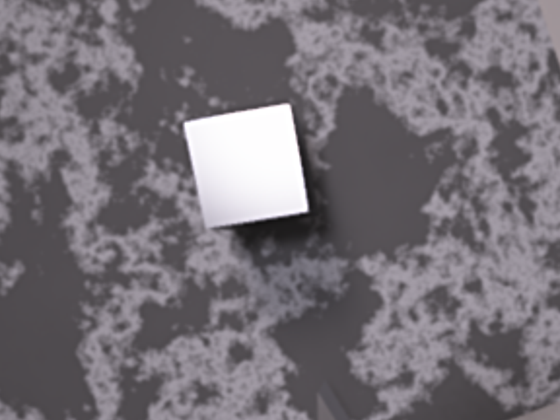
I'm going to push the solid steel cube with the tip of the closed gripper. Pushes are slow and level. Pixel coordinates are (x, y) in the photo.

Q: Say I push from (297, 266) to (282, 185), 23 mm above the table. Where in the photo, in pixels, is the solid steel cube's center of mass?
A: (257, 172)

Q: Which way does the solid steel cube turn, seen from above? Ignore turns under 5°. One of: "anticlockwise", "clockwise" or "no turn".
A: anticlockwise
